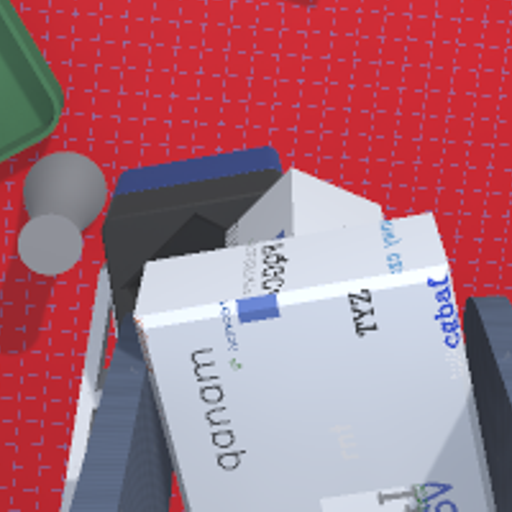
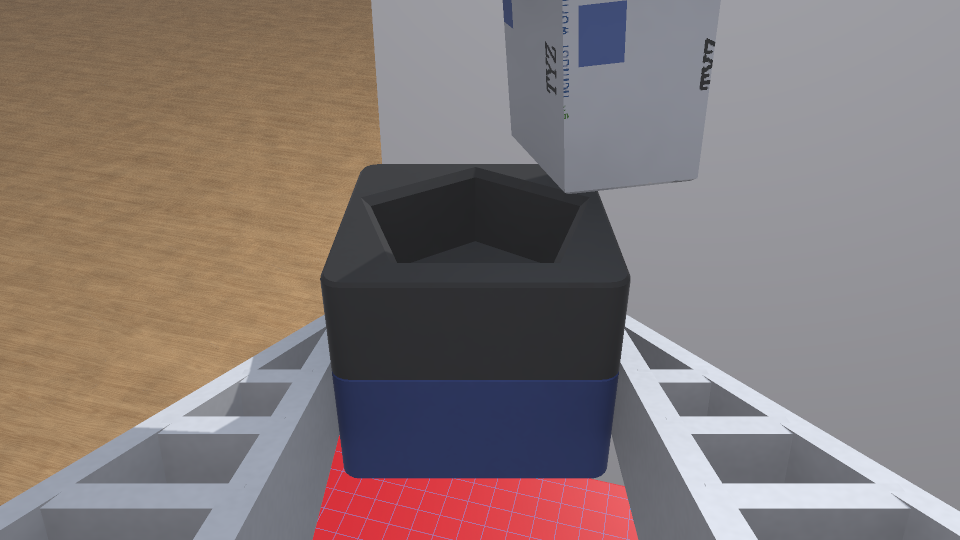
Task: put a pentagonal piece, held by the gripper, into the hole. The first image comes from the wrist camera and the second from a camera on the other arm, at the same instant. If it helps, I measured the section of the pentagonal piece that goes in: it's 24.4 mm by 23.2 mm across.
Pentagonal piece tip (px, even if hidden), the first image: (307, 239)
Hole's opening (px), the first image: (209, 302)
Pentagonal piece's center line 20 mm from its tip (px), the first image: (313, 321)
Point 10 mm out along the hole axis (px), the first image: (209, 331)
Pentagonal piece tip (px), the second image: (611, 145)
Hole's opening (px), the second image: (475, 213)
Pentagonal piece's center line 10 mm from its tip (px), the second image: (614, 70)
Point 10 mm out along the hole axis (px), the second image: (475, 130)
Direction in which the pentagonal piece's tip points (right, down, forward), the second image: [0.09, 0.76, 0.64]
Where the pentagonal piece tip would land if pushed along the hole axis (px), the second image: (608, 182)
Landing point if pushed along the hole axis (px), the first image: (304, 227)

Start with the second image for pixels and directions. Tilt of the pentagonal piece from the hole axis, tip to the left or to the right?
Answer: Right

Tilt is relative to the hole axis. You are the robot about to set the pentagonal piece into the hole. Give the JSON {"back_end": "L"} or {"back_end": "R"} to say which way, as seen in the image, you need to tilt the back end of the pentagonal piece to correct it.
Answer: {"back_end": "R"}

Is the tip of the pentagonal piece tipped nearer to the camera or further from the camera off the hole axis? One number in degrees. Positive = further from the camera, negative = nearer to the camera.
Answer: +11.0

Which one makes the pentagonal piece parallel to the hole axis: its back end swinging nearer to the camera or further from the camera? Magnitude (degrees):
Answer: Further, 11.0 deg

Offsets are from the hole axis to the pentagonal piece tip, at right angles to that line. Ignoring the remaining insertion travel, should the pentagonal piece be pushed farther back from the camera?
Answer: No.

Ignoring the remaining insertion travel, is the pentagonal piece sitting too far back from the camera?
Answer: Yes.

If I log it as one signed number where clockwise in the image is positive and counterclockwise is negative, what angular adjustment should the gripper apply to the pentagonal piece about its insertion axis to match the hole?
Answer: 2.9°

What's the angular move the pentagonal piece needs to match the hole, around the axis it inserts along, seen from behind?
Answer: 2.9 degrees clockwise

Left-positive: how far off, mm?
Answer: -16 mm

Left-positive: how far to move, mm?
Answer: 16 mm

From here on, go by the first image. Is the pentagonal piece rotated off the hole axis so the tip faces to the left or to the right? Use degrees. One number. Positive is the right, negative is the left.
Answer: +4.7

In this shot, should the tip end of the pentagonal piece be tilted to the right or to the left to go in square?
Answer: It should be tilted to the left.

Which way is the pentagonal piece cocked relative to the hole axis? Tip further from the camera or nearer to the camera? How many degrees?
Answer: Nearer, 10.8 deg

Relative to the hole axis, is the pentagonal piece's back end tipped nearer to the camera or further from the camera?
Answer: Further
